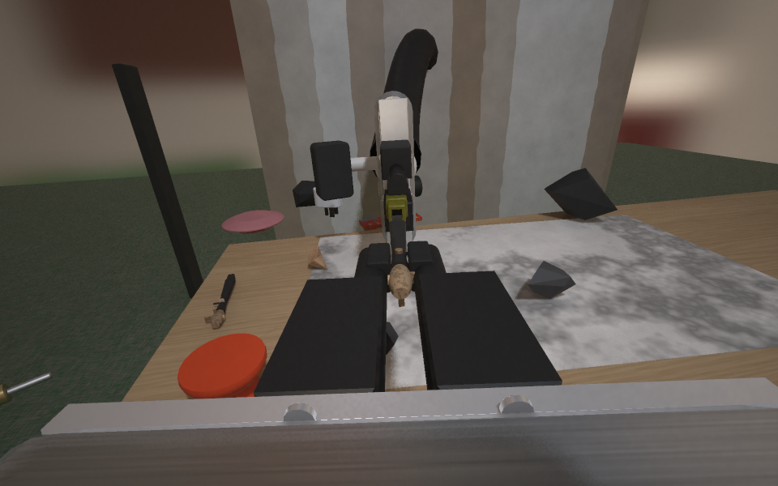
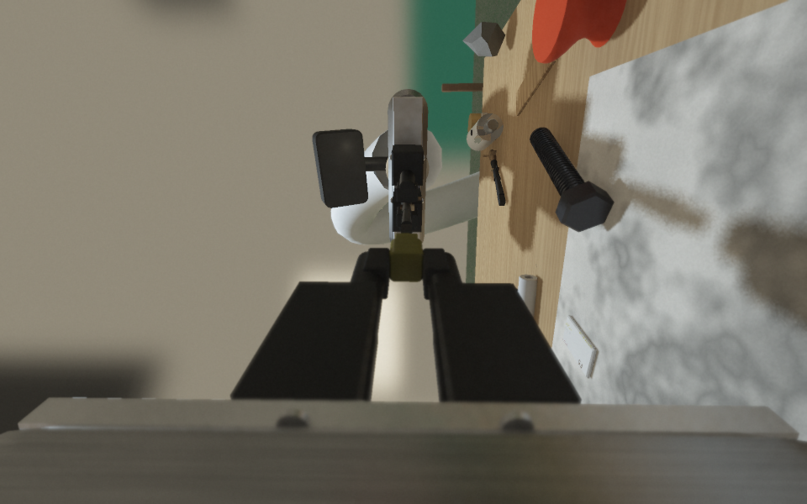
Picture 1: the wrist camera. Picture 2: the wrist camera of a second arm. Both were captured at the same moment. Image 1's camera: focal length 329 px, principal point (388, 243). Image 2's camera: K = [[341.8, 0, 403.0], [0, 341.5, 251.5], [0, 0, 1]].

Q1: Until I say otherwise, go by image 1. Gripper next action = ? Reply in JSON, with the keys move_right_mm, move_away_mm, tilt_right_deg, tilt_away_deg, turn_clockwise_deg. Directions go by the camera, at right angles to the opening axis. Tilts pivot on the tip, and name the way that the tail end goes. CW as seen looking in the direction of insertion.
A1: {"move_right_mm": 0.0, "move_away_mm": 0.0, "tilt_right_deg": 0, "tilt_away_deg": 0, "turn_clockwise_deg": 0}
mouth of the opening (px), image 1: (397, 214)
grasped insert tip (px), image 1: (397, 219)
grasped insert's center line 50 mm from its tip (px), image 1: (399, 261)
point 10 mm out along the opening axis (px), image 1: (397, 220)
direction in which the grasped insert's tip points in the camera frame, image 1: [0.01, -0.39, 0.92]
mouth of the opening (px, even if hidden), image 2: (406, 243)
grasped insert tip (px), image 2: (406, 235)
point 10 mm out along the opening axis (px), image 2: (406, 235)
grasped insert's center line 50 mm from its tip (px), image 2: (406, 205)
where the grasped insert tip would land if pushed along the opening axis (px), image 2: (406, 243)
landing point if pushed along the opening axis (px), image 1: (397, 214)
